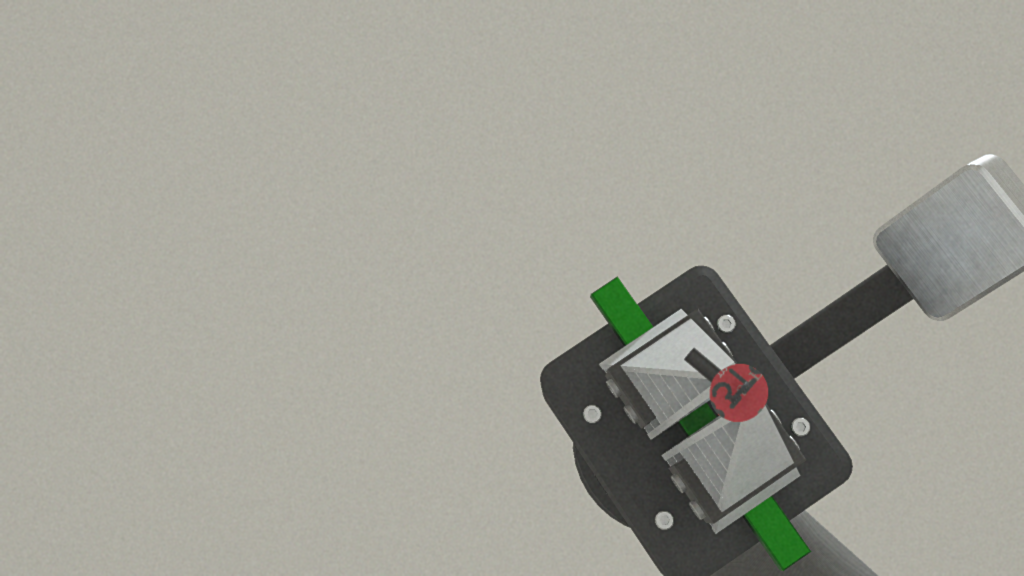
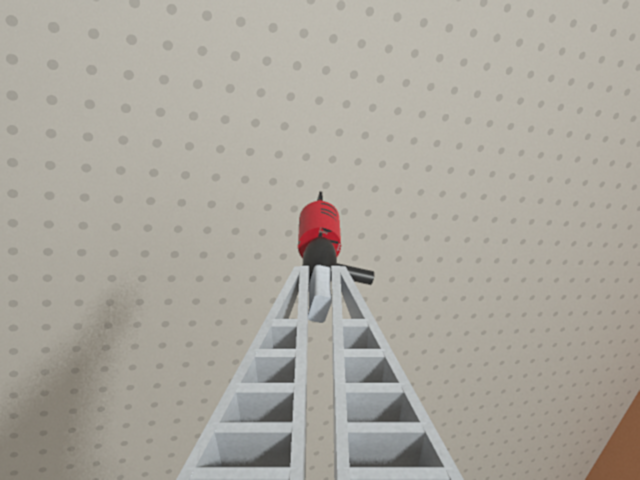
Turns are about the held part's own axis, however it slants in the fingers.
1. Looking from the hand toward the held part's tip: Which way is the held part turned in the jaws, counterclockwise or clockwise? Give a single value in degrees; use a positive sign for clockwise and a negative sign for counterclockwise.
15
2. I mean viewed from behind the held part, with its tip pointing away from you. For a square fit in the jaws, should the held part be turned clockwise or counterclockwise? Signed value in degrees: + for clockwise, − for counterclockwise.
-15
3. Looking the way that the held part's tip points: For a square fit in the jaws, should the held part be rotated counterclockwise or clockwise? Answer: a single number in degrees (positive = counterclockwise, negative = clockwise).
15
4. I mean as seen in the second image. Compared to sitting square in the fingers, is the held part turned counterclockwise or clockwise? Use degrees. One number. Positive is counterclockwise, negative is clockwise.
-15
